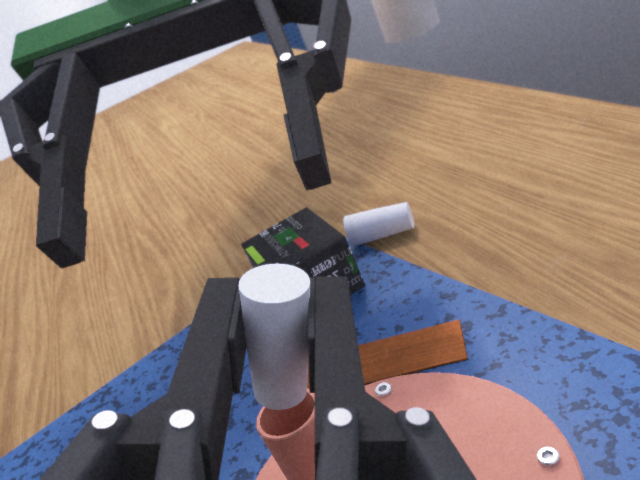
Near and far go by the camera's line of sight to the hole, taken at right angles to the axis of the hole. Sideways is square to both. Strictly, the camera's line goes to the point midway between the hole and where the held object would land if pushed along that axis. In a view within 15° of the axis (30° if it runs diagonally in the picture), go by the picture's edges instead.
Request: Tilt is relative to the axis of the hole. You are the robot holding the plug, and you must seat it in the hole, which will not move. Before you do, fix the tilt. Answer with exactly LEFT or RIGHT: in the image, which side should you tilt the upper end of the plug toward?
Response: LEFT
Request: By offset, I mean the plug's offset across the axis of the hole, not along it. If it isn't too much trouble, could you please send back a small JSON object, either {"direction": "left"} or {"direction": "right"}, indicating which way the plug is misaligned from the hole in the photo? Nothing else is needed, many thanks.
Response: {"direction": "right"}
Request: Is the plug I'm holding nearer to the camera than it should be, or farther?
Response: It's nearer than it should be.
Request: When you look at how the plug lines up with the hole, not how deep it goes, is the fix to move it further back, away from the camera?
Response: Yes
